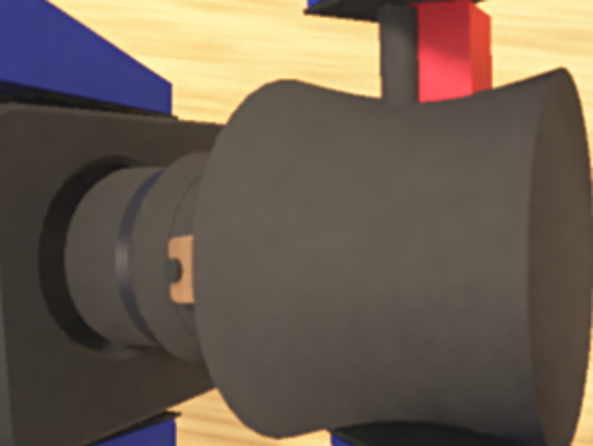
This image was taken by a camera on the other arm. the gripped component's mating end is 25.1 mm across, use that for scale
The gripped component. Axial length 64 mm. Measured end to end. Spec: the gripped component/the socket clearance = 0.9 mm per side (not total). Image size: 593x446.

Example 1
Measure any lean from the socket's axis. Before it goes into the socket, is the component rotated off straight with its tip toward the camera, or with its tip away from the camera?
It's rotated with its tip toward the camera.
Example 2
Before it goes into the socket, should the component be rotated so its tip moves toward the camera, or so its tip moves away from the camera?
It should be rotated so its tip moves away from the camera.
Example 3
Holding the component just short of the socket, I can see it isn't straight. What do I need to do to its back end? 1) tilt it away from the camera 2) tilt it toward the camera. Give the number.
2
